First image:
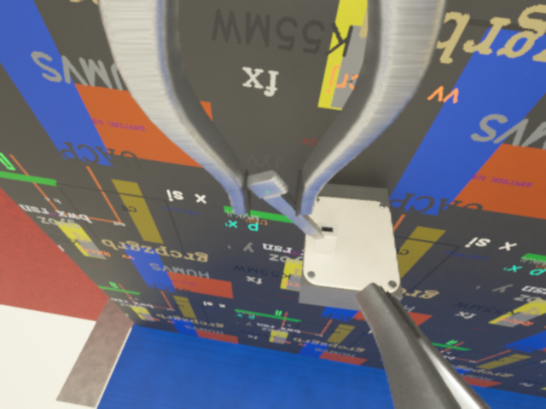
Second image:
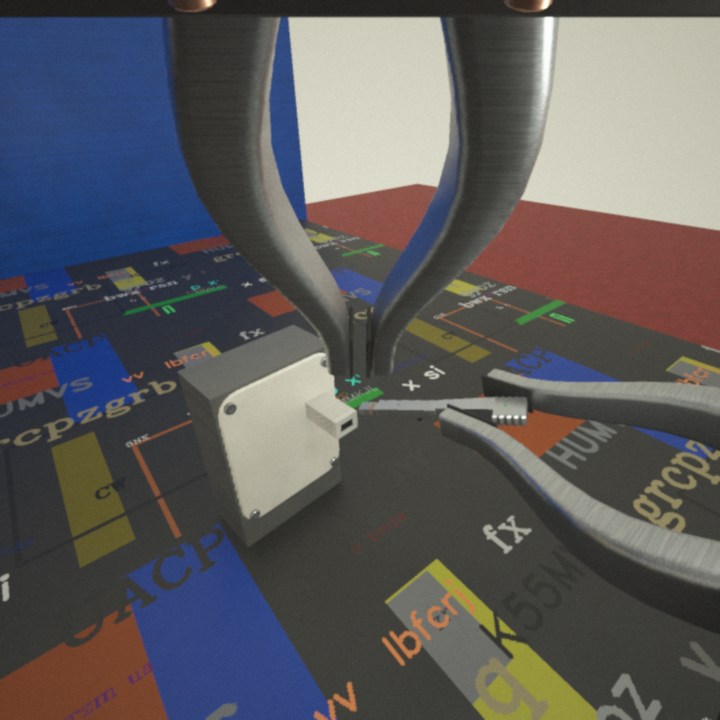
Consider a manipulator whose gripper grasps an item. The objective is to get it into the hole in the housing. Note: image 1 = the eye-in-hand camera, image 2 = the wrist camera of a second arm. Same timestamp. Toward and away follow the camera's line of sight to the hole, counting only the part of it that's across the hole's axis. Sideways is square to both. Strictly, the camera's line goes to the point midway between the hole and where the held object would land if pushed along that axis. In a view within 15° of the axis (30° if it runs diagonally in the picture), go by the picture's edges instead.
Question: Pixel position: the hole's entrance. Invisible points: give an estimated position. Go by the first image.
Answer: (327, 229)
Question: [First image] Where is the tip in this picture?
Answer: (319, 237)
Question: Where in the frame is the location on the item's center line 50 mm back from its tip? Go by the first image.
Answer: (282, 200)
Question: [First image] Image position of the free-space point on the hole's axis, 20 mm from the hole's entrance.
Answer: (330, 210)
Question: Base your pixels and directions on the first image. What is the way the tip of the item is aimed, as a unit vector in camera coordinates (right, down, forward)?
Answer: [0.49, 0.44, 0.75]
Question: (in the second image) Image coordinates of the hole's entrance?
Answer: (346, 425)
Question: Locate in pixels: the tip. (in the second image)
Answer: (360, 408)
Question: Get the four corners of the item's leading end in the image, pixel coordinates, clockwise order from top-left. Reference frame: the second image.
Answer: (362, 402), (363, 407), (359, 414), (357, 409)
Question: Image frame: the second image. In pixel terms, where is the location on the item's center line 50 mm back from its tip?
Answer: (471, 410)
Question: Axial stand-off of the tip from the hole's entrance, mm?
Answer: 4.9 mm
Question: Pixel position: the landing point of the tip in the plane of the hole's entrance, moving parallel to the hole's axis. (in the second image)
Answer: (353, 403)
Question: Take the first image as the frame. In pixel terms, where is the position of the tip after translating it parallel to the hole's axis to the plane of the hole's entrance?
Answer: (318, 241)
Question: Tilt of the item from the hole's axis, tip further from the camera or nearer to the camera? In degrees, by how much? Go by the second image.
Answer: Nearer, 7.7 degrees
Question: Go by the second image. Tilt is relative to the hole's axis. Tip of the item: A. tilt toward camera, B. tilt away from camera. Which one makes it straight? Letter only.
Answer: B
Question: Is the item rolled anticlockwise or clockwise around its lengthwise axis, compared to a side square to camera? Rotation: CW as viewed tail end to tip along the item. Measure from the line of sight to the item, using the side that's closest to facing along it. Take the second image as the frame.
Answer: Anticlockwise
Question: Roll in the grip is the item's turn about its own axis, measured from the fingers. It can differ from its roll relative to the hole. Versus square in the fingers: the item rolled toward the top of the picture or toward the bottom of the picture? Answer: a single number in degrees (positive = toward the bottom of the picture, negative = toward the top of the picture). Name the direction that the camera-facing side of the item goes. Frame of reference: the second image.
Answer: -5.7
